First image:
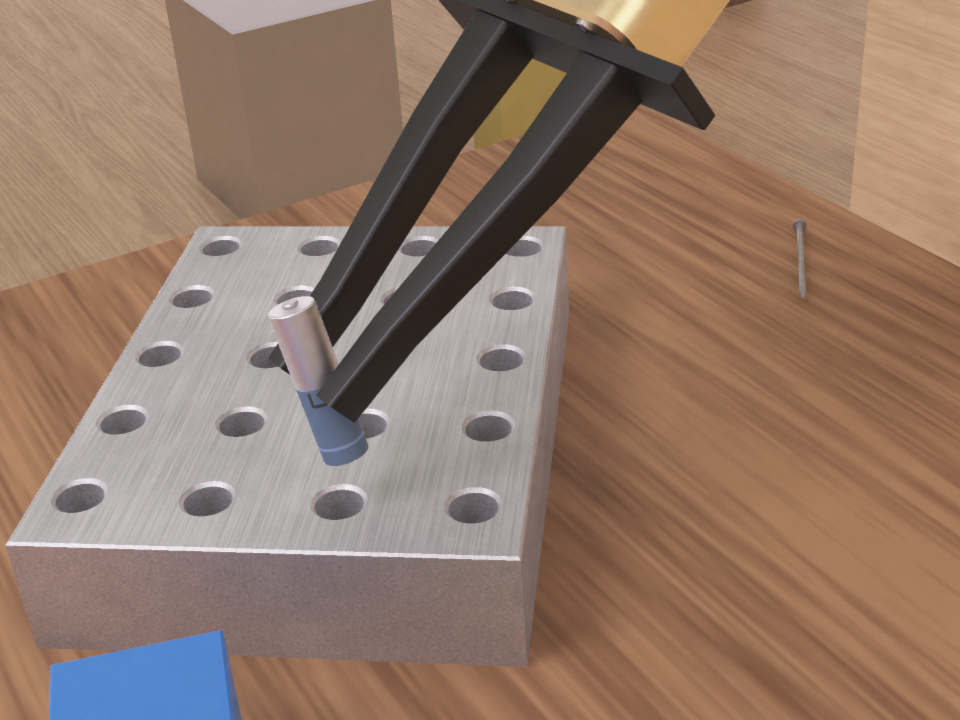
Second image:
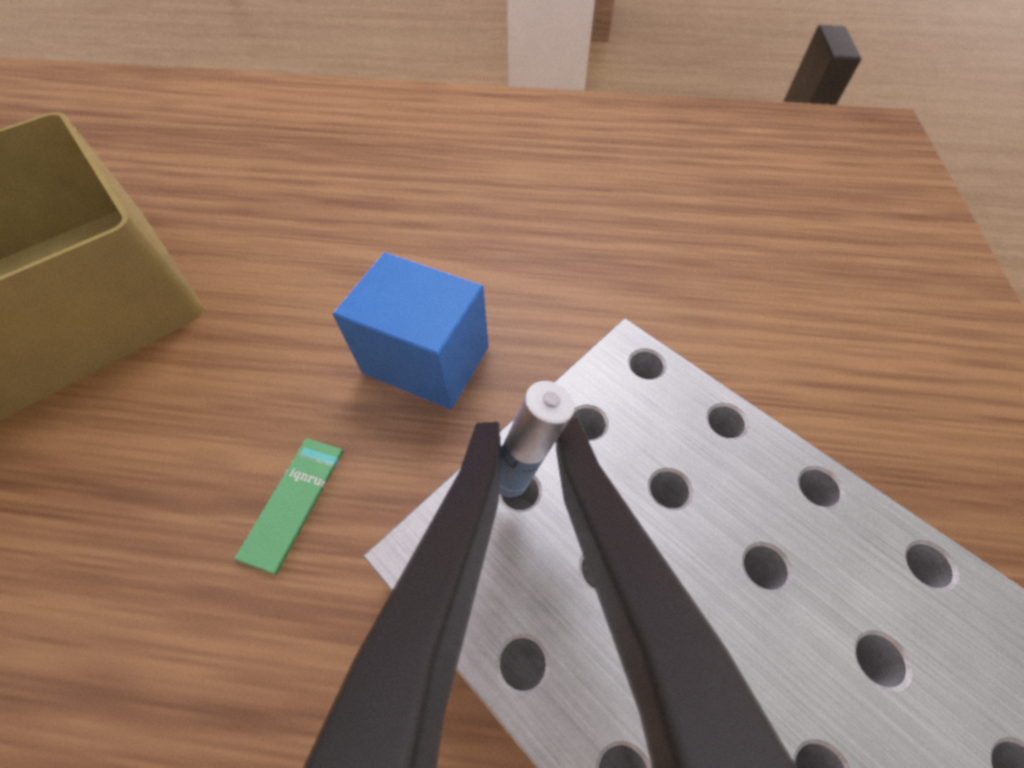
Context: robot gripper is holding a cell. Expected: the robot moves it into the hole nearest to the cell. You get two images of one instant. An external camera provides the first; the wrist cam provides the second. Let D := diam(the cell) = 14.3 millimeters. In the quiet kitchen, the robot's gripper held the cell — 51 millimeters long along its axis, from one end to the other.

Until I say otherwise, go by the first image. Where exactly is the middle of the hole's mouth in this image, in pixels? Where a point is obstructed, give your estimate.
(338,501)

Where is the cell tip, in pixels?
(346,454)

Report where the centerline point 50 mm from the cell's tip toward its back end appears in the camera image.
(290,306)

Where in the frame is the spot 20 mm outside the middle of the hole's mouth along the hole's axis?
(331,449)

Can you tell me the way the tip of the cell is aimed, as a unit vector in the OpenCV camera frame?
[0.28, 0.88, 0.39]

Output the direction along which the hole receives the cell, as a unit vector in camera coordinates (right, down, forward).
[0.06, 0.84, 0.53]

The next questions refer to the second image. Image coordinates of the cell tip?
(508,479)

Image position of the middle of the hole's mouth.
(519,490)

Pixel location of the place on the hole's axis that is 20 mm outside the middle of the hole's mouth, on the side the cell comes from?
(520,471)

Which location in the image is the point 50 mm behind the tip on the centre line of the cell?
(550,400)

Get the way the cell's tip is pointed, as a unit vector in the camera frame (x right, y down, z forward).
[-0.24, 0.59, 0.77]

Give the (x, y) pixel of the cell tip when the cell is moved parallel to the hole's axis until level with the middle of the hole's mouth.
(509,496)

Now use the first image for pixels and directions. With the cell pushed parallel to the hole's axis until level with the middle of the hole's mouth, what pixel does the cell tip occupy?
(353,504)

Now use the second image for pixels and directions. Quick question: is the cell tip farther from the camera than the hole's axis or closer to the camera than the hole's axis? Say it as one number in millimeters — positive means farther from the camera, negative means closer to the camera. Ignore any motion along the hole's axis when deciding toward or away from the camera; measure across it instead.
-2.6

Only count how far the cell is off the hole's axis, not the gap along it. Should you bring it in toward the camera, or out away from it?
Out away from it

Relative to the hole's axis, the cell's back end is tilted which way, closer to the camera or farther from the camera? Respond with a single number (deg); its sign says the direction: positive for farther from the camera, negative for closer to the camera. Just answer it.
5

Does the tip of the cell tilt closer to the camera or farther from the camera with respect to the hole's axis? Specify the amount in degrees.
Closer, 5°

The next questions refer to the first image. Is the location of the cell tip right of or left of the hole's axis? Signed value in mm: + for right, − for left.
4.3
